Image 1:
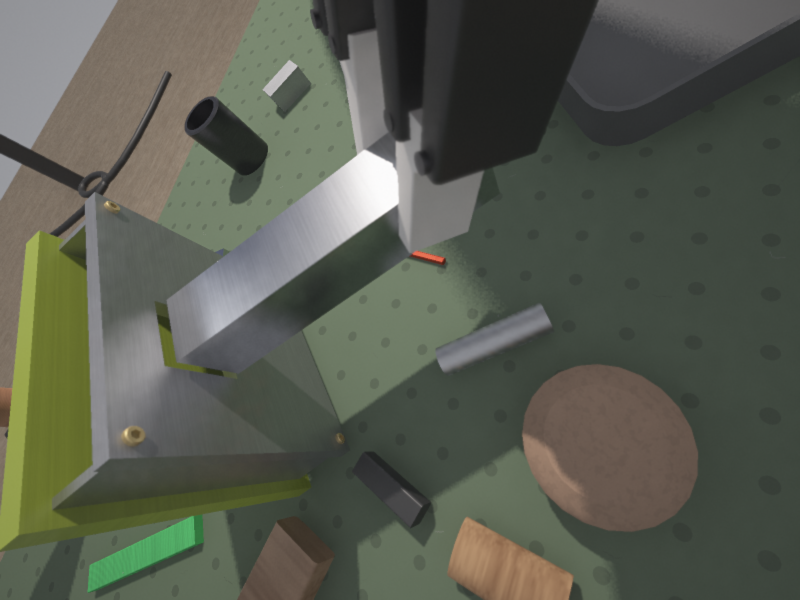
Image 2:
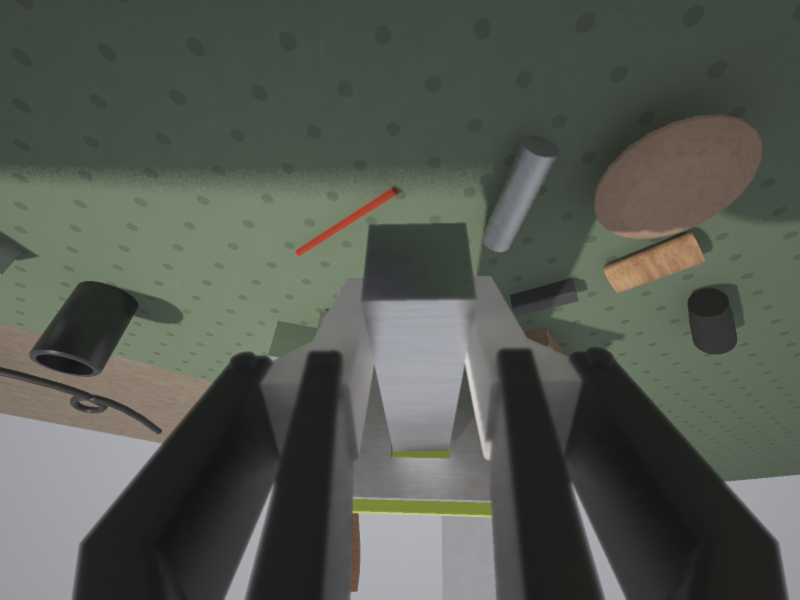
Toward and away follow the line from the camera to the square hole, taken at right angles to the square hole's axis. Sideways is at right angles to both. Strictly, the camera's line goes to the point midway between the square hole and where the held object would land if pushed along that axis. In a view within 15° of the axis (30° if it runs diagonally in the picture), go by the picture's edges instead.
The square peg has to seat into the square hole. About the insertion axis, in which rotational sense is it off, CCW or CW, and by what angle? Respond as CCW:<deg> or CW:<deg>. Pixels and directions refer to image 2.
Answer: CCW:2

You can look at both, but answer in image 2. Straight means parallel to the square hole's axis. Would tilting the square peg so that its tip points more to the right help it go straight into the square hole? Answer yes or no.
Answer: yes

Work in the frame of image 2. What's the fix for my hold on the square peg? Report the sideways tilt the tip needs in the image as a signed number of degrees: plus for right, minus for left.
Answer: 4°

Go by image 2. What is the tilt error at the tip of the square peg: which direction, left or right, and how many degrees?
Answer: Left, 4°

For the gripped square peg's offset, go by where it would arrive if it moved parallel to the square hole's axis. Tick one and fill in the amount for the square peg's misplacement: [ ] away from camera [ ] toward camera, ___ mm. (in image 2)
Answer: Away from camera, 0.9 mm

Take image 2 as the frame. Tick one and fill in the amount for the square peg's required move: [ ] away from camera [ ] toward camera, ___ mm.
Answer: Toward camera, 0.9 mm
